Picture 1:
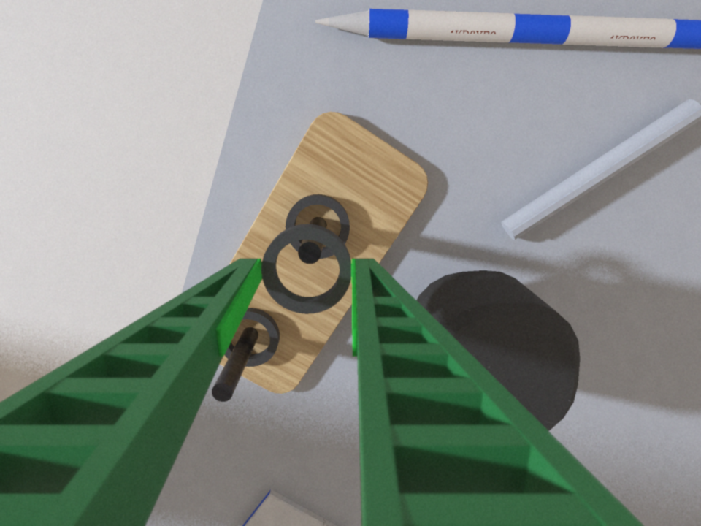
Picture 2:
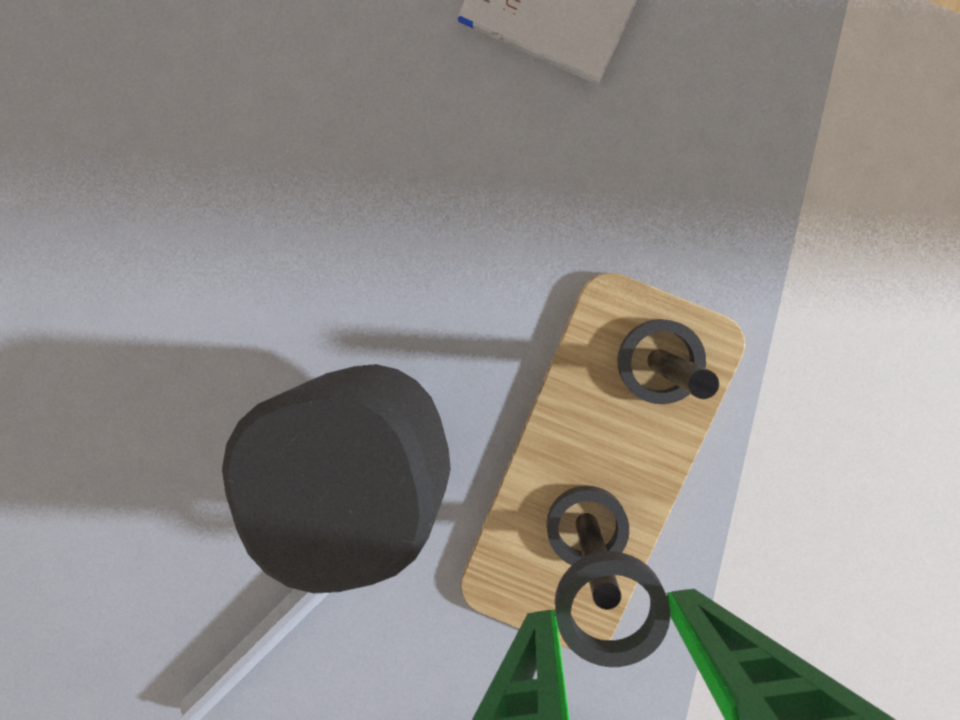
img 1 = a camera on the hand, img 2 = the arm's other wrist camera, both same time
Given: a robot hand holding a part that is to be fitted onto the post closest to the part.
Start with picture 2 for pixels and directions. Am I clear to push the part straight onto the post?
Yes. It's lined up and straight, so slide it straight on.
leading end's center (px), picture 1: (308, 266)
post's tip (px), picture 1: (309, 253)
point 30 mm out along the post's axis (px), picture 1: (298, 288)
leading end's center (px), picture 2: (609, 602)
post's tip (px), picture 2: (607, 596)
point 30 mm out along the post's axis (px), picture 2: (632, 685)
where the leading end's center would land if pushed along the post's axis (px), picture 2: (605, 587)
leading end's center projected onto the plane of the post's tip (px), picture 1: (310, 260)
